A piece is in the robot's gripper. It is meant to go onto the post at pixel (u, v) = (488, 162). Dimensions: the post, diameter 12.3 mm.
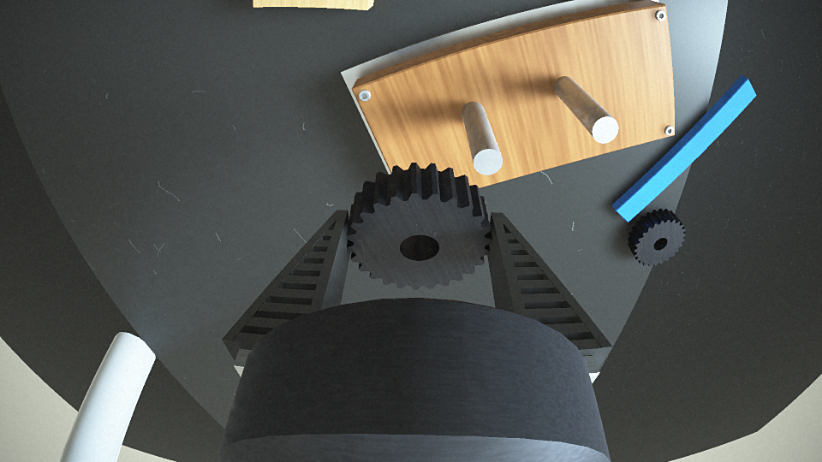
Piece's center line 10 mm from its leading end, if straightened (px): (418, 234)

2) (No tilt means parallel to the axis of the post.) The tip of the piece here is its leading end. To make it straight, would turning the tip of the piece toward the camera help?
No

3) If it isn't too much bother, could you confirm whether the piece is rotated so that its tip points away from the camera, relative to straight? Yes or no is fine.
No
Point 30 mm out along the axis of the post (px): (499, 203)

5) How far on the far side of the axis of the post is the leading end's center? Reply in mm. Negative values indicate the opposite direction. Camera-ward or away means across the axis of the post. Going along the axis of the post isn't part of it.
2.5

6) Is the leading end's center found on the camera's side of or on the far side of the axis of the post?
Far side
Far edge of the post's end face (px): (488, 174)
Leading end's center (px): (418, 216)
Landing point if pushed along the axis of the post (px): (419, 175)
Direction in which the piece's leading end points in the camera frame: [-0.01, -0.73, 0.68]
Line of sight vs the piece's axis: 45°
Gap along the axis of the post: 28.6 mm

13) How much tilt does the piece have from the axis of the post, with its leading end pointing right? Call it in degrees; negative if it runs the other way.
0
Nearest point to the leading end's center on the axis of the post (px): (499, 201)
